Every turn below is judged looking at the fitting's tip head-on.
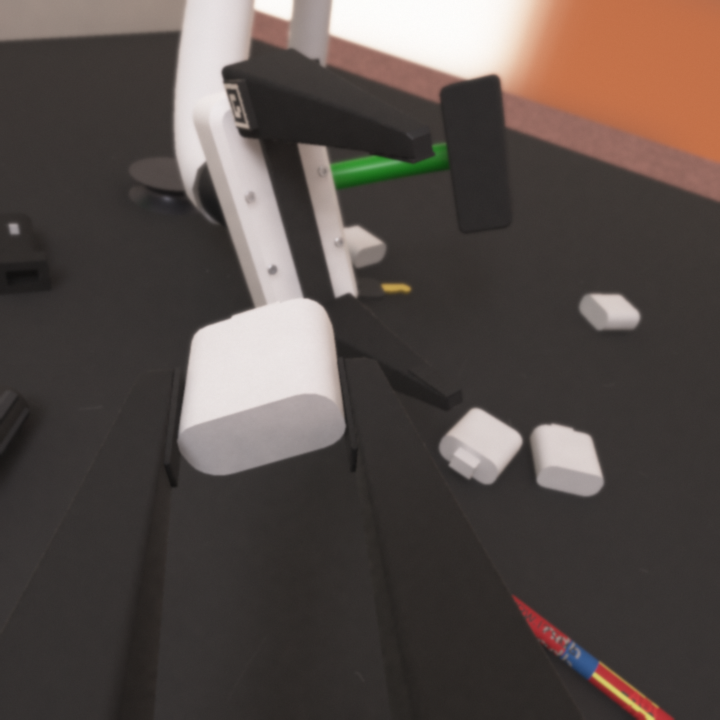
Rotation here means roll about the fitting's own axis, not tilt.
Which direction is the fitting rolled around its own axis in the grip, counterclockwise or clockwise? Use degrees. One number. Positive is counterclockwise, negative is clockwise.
-19

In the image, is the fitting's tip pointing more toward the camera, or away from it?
Away
